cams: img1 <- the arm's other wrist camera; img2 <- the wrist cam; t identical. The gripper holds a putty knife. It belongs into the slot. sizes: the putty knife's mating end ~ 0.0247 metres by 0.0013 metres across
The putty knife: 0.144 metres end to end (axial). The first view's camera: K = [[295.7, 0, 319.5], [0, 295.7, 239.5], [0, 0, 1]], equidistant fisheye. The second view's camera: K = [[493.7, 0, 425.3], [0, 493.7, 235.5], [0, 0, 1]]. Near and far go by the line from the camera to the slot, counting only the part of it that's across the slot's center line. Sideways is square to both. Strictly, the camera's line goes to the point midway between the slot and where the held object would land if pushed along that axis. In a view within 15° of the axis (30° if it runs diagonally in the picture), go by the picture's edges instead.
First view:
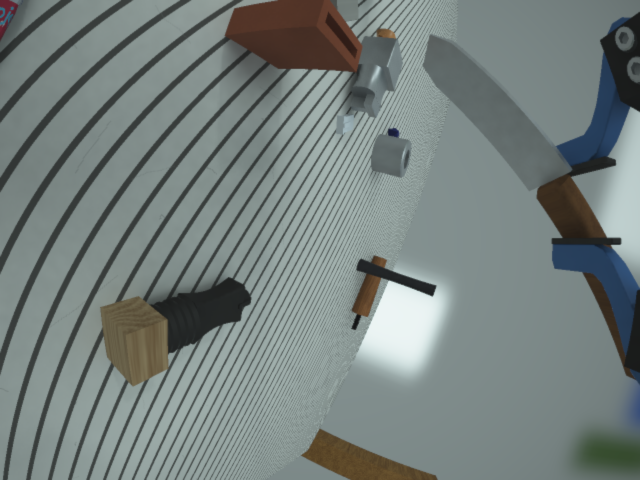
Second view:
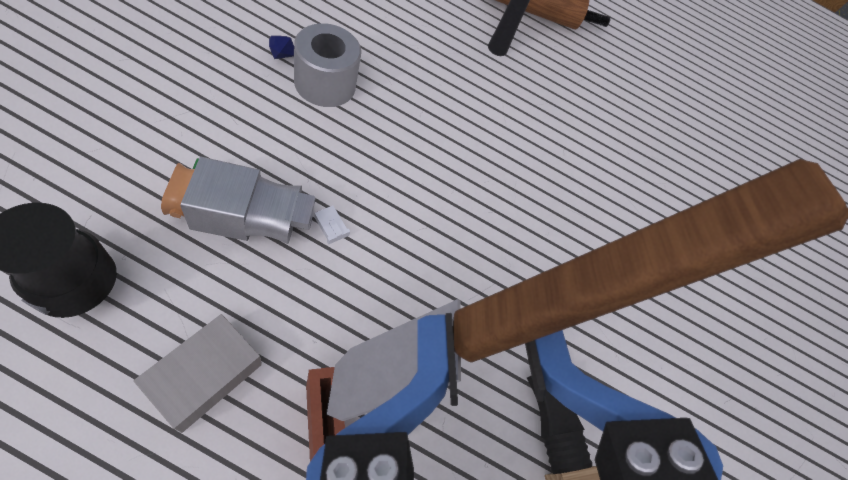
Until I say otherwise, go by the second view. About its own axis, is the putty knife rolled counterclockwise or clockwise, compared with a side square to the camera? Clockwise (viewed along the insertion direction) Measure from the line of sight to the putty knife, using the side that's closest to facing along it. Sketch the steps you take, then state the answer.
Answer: Across its leading end, its midline runs from (327, 414) to (335, 365)
Square to the camera, that would run from (340, 413) to (323, 364)
So it's rolled about 35° clockwise
Answer: Clockwise

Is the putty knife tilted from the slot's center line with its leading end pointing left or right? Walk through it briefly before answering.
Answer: Leading end at (331, 389)
50 mm back along its center line: (442, 344)
If it were straight, that would be at (346, 353)
The difference has a component of 101.4 px right
At about 3.69 px/mm, that's 101.4 / 3.69 = 27.5 mm
Its rear end leans asin(27.5 / 50) = 33° that way, so its leading end points left
Answer: Left

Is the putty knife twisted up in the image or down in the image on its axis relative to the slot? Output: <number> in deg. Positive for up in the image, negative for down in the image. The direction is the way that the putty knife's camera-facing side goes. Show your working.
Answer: Across its leading end, its midline runs from (327, 414) to (335, 365)
Matched to the slot, that would run from (334, 415) to (329, 363)
So it's rolled about 18° up in the image
Answer: 18

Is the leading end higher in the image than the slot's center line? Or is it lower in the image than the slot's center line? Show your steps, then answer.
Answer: Leading end at (331, 389), slot at (327, 414)
Gap along the axis ≈ 28.1 mm
Pushed straight in, it lands at (326, 401)
Its miss has a component of 12.9 px up in the image
Scale that way ≈ 2.73 px/mm
Offset = 12.9 / 2.73 = 4.7 mm
Answer: Higher

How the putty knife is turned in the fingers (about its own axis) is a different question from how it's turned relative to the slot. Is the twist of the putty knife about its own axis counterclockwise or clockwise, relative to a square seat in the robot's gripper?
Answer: Clockwise

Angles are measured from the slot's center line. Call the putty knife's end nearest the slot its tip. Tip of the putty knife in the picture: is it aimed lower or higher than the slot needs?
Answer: lower

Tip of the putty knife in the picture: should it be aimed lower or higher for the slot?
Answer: higher

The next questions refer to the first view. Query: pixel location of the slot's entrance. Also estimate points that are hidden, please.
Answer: (343, 37)

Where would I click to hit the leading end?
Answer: (426, 51)

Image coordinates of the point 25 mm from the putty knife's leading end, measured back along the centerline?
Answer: (483, 102)

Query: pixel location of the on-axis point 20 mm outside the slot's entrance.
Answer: (400, 41)

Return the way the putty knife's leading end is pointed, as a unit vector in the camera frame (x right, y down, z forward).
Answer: [-0.61, -0.78, 0.16]

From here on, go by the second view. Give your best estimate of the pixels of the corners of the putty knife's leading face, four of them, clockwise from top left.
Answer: (335, 365), (336, 365), (328, 414), (326, 413)

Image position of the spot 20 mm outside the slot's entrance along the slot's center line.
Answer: (331, 407)

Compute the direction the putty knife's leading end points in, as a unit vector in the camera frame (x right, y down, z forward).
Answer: [-0.73, 0.42, 0.54]

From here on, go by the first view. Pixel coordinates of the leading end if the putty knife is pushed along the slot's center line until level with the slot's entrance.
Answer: (348, 43)

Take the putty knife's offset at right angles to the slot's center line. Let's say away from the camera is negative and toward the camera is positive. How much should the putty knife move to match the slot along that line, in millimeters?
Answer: +4.2 mm

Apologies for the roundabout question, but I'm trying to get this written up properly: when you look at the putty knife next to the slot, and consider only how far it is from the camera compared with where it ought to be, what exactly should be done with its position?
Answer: Move it closer to the camera
